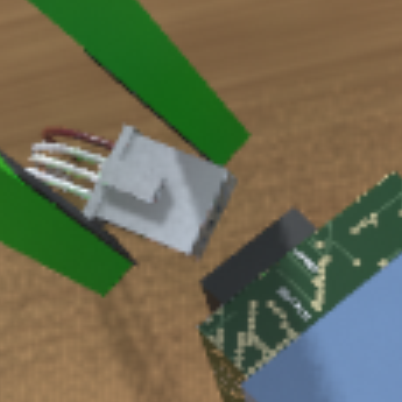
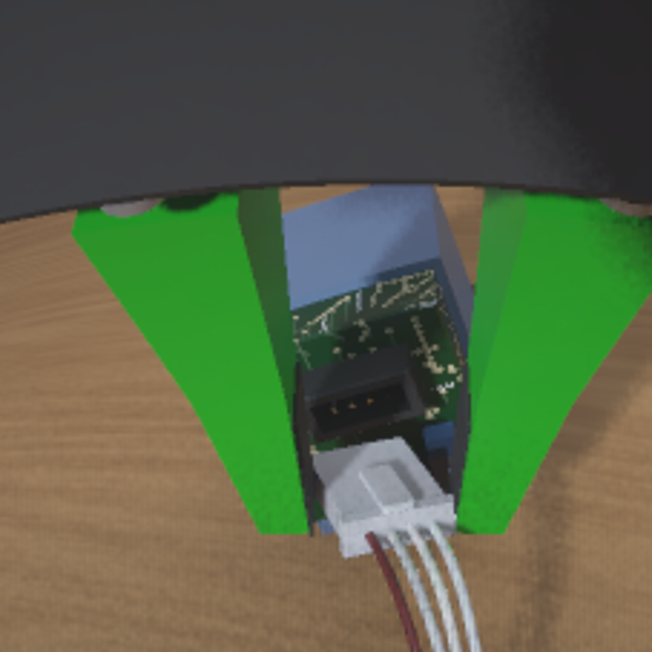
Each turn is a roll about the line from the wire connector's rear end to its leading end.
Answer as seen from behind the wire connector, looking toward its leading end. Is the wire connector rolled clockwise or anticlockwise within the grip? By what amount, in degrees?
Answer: 1° anticlockwise
